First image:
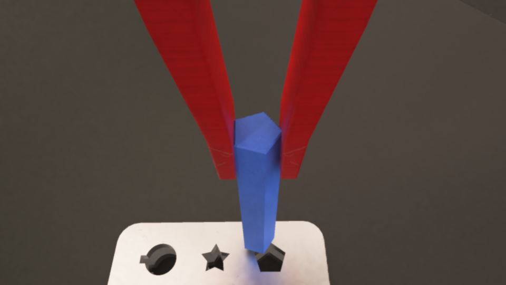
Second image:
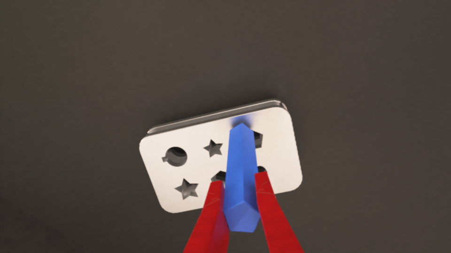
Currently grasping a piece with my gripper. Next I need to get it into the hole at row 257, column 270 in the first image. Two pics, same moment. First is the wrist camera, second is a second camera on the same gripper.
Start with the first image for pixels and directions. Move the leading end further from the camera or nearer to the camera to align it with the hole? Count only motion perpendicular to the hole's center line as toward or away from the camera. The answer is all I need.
Nearer

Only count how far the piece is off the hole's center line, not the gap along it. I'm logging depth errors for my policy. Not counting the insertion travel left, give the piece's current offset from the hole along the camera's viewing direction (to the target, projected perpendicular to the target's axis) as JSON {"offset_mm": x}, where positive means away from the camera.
{"offset_mm": 9}
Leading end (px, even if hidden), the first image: (257, 238)

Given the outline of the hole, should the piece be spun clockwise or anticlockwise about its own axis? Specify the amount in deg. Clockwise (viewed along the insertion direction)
17° anticlockwise

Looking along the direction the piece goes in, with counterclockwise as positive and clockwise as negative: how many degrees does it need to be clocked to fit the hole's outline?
17°
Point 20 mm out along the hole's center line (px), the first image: (270, 246)
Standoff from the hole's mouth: 6 mm
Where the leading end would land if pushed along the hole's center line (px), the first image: (257, 242)
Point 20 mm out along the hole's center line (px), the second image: (253, 150)
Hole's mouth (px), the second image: (252, 140)
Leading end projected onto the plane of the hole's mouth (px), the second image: (241, 131)
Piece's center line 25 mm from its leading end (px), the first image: (257, 222)
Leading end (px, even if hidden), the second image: (241, 134)
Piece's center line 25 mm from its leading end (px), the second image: (241, 147)
